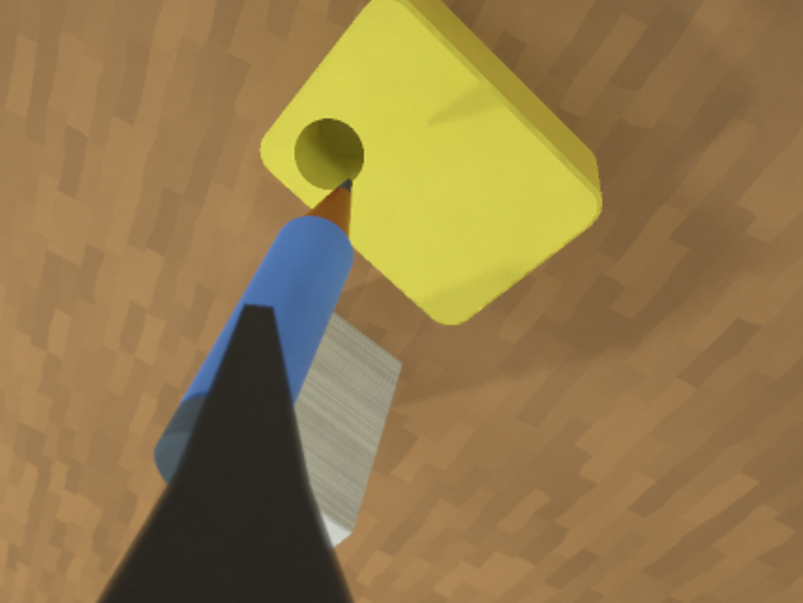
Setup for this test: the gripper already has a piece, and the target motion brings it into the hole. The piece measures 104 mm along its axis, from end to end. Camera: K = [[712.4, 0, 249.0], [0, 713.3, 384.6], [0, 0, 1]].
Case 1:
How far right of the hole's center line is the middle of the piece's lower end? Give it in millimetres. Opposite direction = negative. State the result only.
9.4
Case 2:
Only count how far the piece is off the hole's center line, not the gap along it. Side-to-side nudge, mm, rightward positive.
-9.4 mm
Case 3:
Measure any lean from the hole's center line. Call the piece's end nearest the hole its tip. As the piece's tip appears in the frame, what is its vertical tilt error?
Tip tilted up
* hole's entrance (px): (328, 155)
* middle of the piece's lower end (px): (348, 181)
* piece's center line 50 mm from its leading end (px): (295, 289)
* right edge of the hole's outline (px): (364, 159)
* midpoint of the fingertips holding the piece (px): (250, 392)
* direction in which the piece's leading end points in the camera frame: [0.32, -0.65, 0.68]
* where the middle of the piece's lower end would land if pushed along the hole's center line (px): (361, 161)
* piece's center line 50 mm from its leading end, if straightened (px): (296, 266)
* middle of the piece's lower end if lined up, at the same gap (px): (314, 175)
